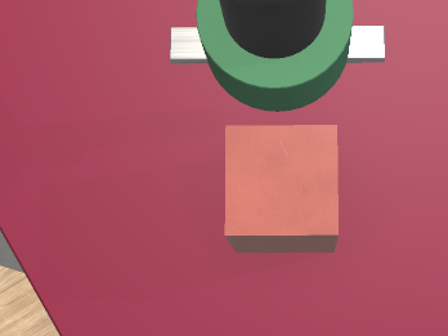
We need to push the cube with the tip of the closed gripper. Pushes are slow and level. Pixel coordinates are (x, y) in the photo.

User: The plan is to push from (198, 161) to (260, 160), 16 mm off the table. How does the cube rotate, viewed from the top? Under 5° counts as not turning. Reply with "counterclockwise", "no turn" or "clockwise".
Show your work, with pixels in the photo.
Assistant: In the photo, it goes mostly right.
The center of mass is at (283, 193). Projected to the push's height, it's at (284, 199).
The push's line passes above the center of mass.
Pushing right, above the center of mass, turns it clockwise.
Answer: clockwise
